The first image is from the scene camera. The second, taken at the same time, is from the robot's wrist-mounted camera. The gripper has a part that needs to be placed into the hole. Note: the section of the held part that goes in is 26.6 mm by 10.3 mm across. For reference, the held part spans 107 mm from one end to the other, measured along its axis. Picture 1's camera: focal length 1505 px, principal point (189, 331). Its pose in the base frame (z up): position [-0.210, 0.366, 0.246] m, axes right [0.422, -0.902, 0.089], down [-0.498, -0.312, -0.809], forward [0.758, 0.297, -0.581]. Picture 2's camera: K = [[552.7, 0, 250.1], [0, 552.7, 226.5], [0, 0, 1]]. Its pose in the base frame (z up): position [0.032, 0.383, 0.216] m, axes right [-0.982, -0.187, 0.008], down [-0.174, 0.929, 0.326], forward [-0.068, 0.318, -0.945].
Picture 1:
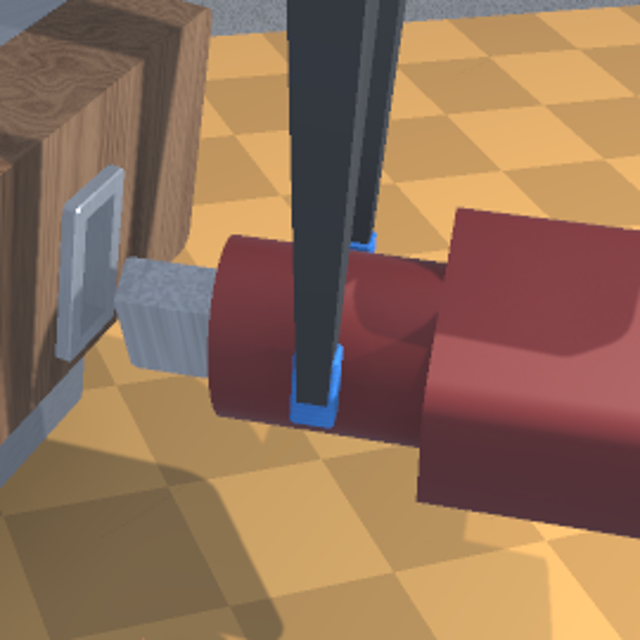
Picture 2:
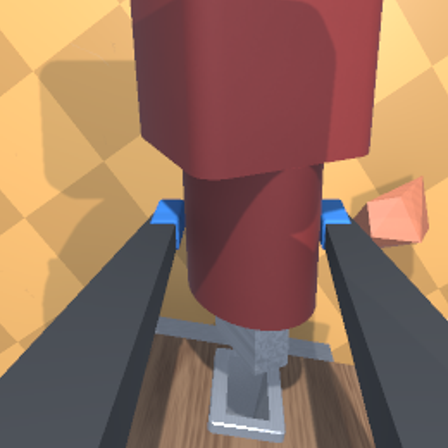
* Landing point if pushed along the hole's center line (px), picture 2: (245, 367)

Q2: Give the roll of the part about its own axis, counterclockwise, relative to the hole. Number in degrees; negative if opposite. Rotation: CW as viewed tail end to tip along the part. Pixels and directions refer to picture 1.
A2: 27

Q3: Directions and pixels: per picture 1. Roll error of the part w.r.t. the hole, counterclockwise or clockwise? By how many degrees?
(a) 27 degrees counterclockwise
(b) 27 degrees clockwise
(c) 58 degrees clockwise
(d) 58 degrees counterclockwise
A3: a
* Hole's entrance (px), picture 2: (247, 385)
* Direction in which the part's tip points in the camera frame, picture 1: [-0.97, -0.14, 0.20]

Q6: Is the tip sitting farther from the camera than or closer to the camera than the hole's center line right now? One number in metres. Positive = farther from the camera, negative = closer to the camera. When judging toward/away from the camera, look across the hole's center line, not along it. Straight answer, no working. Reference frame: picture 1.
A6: 0.006

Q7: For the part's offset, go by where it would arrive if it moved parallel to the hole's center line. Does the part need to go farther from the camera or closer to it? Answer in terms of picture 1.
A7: Closer to the camera, by 6 mm.
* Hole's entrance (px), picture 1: (97, 266)
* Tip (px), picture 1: (128, 313)
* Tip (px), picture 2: (249, 346)

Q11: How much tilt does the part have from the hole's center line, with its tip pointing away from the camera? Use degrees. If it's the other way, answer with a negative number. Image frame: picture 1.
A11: -6

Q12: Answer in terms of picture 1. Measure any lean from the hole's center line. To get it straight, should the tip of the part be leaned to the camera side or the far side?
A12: Lean it 6° to the far side.
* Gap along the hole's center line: 0.007 m

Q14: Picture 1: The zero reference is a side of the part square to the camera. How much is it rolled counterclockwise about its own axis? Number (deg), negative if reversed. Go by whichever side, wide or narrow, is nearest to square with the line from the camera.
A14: -29
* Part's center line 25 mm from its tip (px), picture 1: (250, 330)
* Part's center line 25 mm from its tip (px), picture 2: (249, 271)
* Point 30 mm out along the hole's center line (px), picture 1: (235, 313)

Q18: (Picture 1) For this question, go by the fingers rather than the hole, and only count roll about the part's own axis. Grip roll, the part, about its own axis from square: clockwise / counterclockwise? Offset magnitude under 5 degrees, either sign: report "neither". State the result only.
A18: Counterclockwise
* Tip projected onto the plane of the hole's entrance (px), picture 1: (96, 301)

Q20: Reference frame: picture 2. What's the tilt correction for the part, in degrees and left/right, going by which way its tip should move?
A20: 10° left

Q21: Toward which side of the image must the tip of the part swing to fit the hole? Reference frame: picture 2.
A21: Left
